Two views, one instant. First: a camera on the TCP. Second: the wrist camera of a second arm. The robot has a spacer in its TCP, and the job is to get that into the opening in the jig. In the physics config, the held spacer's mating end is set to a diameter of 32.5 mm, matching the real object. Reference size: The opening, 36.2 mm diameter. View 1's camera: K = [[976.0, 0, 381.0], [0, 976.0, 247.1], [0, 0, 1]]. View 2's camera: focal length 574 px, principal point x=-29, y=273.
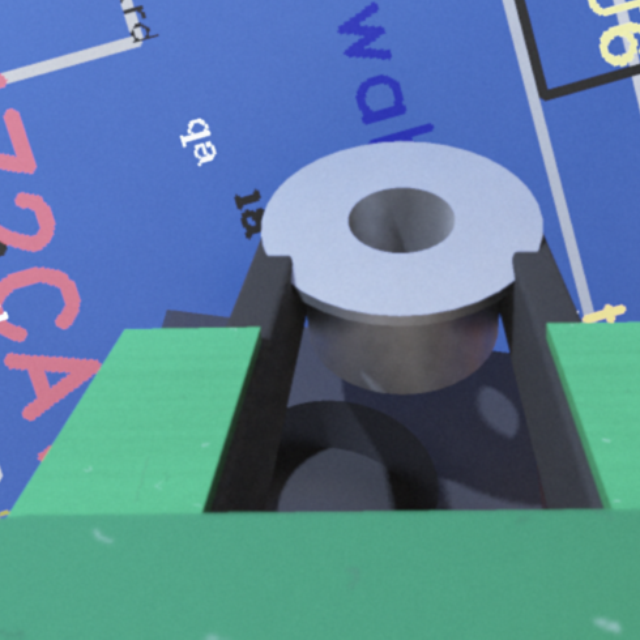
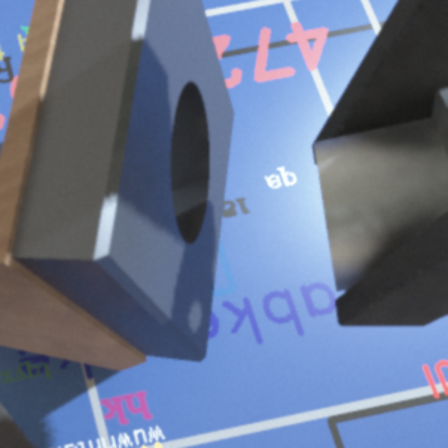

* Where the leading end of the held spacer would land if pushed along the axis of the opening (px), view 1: x=381, y=423
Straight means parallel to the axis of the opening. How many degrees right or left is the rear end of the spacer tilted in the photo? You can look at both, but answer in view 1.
9° left.
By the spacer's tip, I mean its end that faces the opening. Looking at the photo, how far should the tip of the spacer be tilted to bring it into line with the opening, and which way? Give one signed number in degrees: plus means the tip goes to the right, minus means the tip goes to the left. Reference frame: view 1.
-9°
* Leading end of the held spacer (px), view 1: x=403, y=322
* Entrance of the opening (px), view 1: x=337, y=477
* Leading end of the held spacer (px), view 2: x=325, y=217
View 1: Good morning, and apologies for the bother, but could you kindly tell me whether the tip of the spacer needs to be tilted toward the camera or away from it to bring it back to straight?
Toward
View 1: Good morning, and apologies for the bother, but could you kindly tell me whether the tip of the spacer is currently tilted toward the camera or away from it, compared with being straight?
Away
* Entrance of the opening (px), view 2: x=192, y=164
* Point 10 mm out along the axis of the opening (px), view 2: x=240, y=161
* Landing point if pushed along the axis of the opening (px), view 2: x=200, y=218
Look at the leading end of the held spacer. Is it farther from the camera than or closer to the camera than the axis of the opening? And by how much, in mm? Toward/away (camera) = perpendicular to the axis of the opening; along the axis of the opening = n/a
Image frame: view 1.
14.4 mm farther
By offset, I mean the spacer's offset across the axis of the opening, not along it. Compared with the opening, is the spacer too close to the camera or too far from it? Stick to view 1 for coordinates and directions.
Too far
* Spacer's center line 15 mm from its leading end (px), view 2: x=411, y=204
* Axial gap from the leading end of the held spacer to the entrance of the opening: 25.6 mm
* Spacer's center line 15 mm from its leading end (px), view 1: x=402, y=255
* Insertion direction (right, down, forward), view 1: [-0.14, 0.78, 0.61]
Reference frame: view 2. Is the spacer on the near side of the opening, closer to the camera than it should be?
No
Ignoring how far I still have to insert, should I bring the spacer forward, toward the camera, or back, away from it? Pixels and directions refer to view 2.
I should bring it forward.
